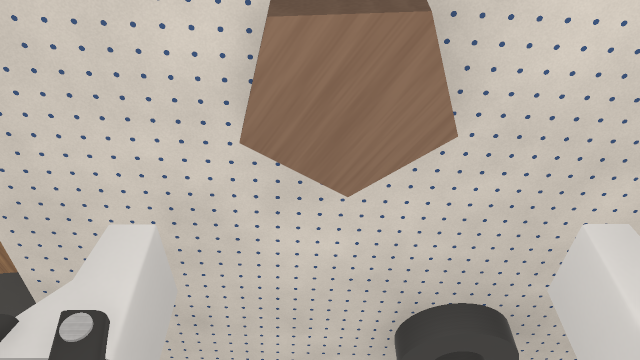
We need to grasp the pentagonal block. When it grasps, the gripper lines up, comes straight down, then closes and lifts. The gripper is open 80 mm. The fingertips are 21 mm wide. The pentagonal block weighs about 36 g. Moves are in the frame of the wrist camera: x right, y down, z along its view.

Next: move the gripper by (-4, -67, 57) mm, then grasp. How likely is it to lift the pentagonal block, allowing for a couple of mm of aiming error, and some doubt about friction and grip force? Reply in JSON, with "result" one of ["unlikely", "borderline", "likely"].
{"result": "likely"}

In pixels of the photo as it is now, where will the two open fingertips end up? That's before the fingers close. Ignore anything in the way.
(212, 22) and (461, 22)

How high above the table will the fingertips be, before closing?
7 mm

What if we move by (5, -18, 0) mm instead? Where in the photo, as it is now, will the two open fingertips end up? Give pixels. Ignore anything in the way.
(191, 172) and (586, 172)

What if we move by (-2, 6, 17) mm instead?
(180, 274) and (517, 274)

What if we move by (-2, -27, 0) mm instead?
(157, 125) and (552, 125)

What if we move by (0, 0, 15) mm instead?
(188, 250) and (530, 249)

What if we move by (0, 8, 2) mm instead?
(171, 295) and (557, 294)

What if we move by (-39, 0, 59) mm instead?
(103, 230) and (350, 230)

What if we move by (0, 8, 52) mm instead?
(221, 259) and (478, 259)

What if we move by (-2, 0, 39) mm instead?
(204, 237) and (486, 237)
